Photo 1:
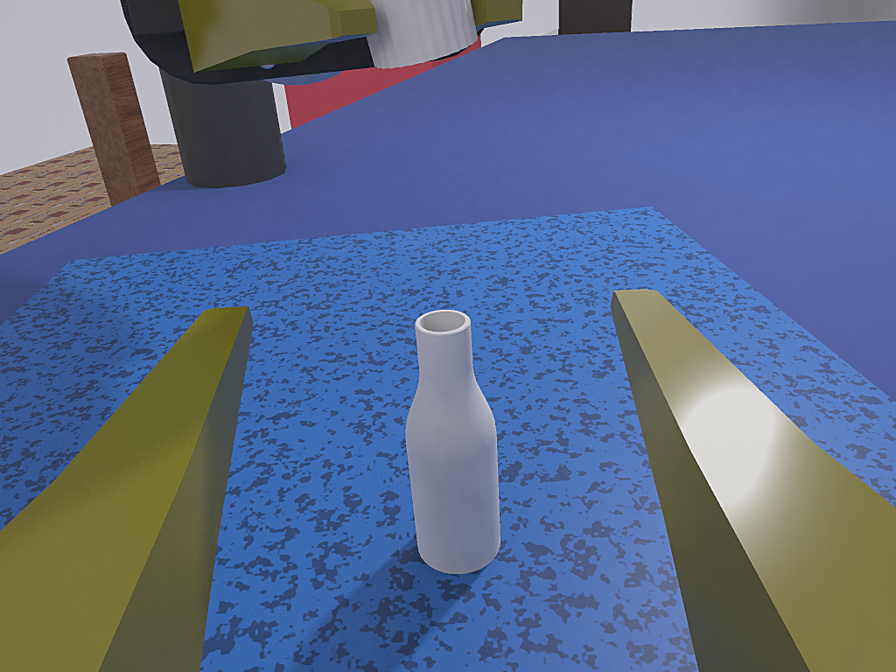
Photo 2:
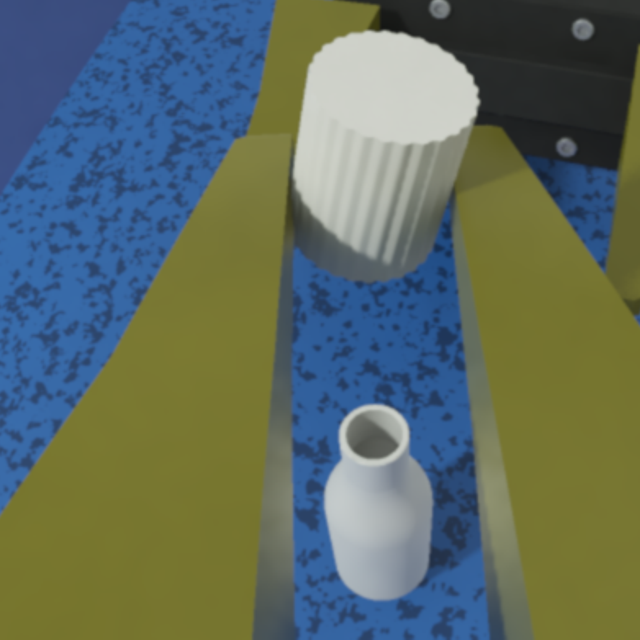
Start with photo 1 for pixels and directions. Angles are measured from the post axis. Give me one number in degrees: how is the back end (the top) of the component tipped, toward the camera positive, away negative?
+4°

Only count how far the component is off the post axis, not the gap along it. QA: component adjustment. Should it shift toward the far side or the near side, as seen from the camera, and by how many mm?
Far side, 1.8 mm

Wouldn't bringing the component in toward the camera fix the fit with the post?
No

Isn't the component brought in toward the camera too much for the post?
Yes

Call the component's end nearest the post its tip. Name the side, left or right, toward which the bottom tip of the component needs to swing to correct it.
left
